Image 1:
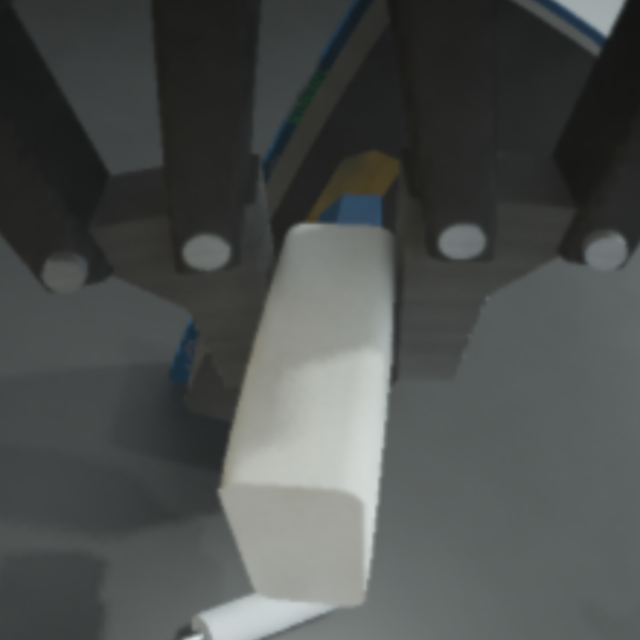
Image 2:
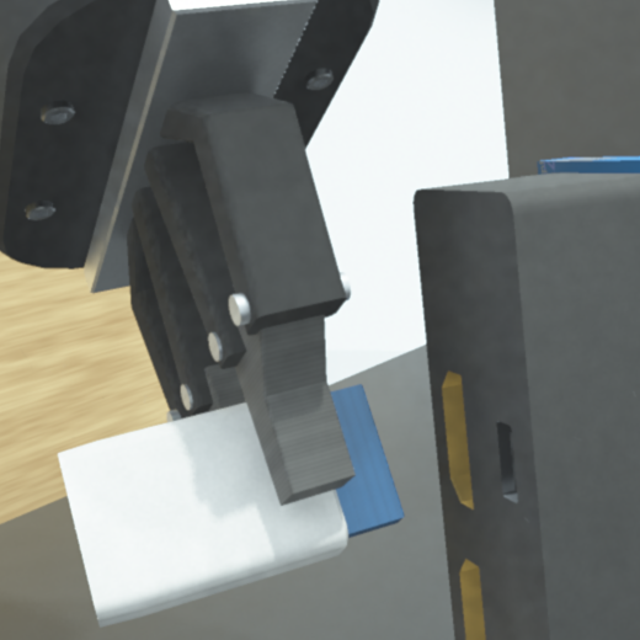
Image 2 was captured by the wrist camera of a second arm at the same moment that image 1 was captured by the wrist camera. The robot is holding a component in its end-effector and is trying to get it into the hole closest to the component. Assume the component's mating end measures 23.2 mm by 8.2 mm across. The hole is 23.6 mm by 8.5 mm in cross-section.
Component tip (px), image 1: (351, 258)
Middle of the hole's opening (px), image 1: (343, 207)
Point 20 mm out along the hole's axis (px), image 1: (342, 277)
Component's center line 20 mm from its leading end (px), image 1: (334, 352)
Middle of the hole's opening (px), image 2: (456, 438)
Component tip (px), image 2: (379, 455)
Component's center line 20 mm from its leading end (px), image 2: (262, 488)
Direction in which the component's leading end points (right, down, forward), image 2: [0.91, -0.22, 0.34]
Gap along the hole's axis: 15 mm
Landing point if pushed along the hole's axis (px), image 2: (459, 437)
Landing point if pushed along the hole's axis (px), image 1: (351, 208)
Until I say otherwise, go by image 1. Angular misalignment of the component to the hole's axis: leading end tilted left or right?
Right
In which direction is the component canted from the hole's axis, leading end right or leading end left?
Right
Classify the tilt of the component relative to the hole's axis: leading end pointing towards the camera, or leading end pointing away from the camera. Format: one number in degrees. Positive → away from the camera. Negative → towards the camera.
-3
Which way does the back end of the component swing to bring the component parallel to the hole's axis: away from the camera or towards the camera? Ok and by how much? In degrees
3° towards
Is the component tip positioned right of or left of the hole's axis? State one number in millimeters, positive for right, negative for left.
1
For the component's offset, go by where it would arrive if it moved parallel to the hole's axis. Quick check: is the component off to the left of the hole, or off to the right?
It's off to the right.
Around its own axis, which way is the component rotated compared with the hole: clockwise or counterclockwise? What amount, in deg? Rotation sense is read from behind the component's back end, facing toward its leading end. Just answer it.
28° counterclockwise
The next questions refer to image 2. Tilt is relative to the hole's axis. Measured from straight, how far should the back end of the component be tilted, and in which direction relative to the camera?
5°, toward the camera
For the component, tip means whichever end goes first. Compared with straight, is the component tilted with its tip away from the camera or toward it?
It's tilted with its tip toward the camera.
